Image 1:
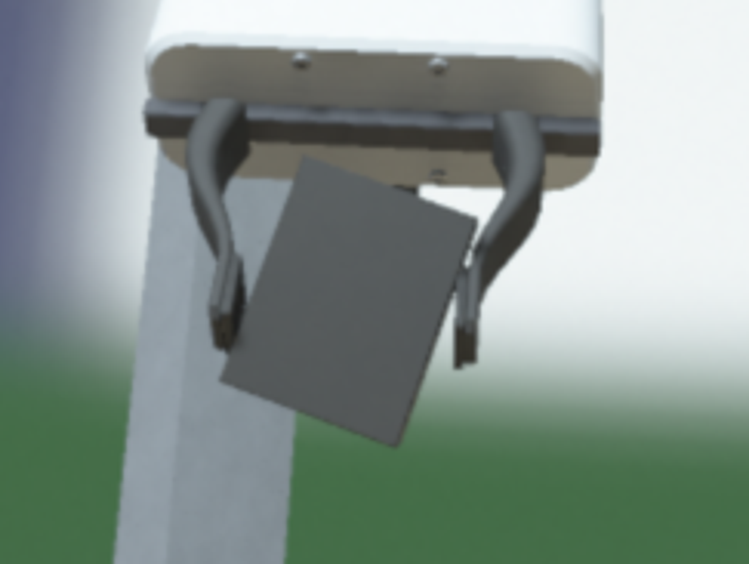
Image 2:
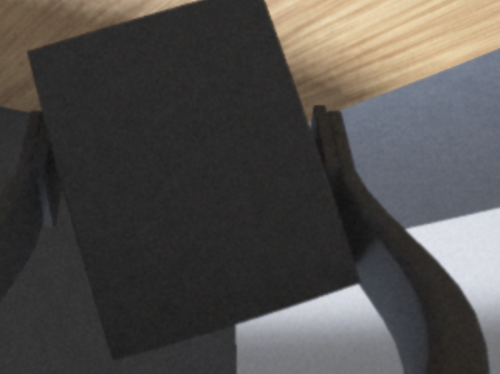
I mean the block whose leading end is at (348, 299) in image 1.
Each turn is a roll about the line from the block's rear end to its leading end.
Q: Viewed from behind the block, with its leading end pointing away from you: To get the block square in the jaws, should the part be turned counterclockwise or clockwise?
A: clockwise
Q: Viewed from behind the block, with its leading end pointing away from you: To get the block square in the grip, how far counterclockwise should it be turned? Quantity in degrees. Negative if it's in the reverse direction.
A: -16.9
